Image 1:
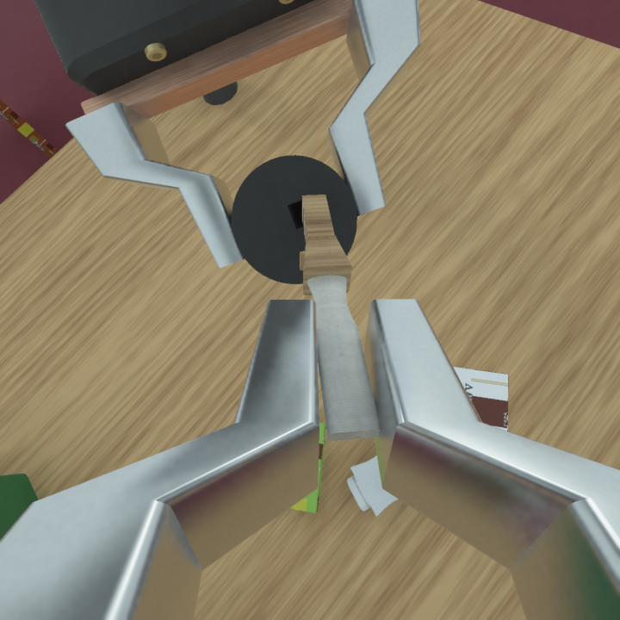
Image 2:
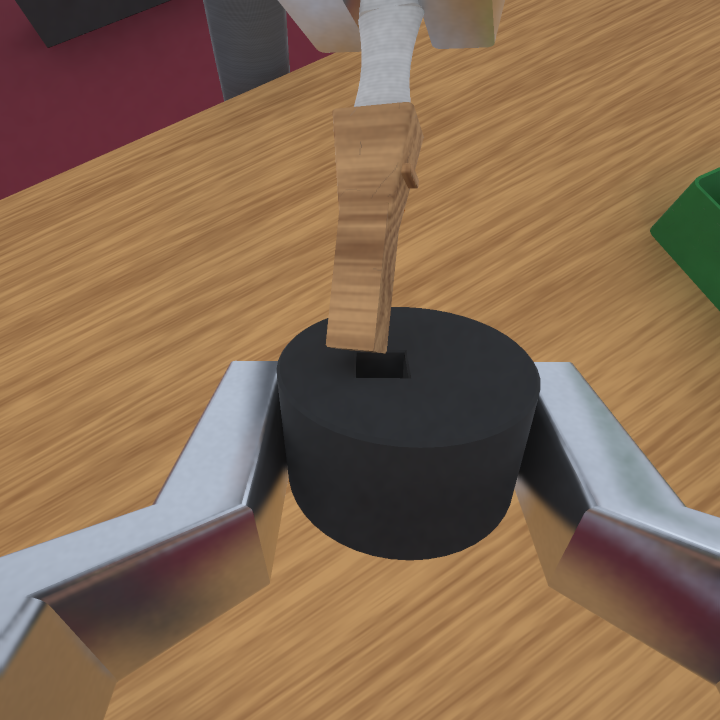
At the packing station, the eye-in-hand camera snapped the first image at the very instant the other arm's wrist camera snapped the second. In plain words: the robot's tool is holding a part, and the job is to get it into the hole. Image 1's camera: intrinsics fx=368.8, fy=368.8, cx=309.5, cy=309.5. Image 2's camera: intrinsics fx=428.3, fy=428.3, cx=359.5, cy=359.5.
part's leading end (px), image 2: (357, 350)
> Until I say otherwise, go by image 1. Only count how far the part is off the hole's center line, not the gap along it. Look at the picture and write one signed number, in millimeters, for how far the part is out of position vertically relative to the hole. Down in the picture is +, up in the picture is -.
-2.2 mm
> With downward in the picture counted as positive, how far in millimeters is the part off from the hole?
-2.2 mm
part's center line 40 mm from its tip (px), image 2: (389, 25)
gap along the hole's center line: 2.5 mm
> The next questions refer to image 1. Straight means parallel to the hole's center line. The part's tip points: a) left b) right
a
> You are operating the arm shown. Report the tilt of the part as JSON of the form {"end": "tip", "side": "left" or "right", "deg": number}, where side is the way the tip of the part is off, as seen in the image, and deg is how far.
{"end": "tip", "side": "left", "deg": 5}
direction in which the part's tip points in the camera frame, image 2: [-0.10, 0.99, 0.00]
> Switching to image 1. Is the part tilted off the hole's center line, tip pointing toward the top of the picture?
yes
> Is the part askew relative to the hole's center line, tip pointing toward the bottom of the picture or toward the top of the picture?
up
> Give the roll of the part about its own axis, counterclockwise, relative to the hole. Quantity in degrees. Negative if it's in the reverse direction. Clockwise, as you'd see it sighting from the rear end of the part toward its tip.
-19
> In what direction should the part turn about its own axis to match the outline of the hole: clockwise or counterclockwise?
counterclockwise
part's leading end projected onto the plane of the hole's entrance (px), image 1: (313, 204)
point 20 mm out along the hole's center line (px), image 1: (303, 218)
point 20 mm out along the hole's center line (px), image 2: (386, 197)
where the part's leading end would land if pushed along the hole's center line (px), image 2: (357, 368)
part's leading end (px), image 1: (313, 204)
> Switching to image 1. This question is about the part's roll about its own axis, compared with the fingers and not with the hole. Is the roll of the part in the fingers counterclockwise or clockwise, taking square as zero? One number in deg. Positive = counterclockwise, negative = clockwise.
-1
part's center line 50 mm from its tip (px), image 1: (343, 374)
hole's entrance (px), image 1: (303, 213)
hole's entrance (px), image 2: (381, 363)
